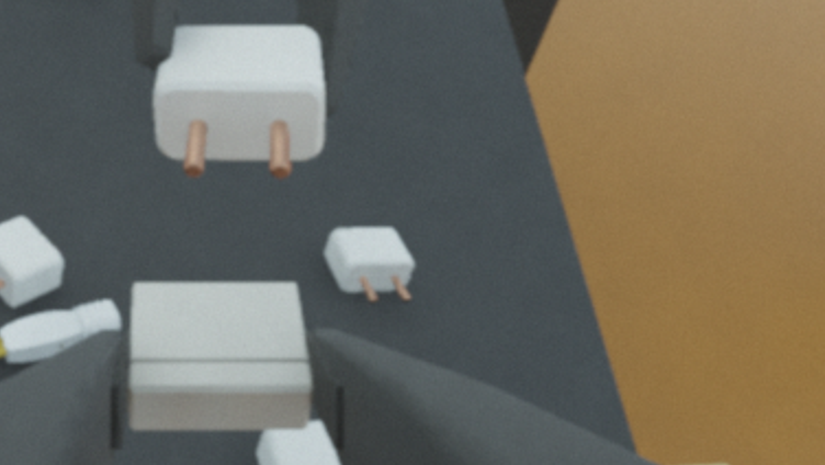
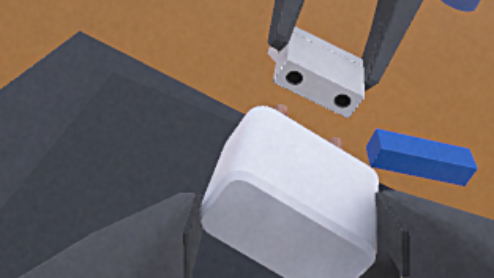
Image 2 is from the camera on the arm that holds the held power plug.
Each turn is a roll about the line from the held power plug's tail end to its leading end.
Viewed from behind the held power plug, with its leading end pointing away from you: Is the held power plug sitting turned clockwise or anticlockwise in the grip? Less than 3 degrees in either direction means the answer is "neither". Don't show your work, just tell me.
Clockwise
